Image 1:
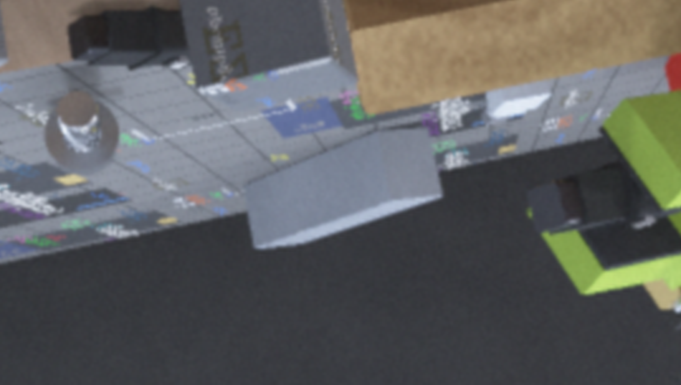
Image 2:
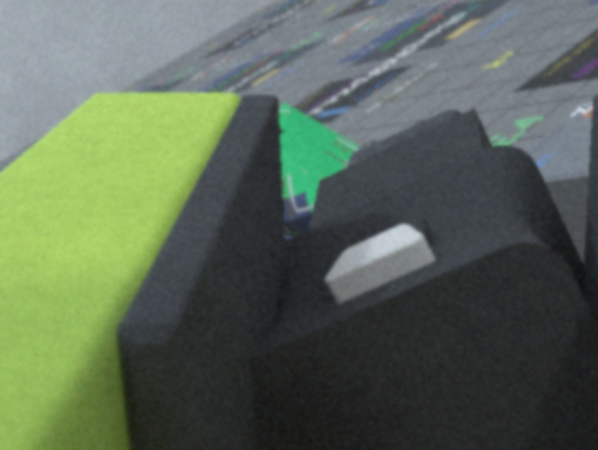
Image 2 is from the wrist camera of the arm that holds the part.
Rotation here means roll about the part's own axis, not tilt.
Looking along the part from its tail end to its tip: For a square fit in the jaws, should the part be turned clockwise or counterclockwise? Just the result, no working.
clockwise
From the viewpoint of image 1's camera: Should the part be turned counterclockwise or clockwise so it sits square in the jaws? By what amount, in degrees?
counterclockwise, 25.6 degrees
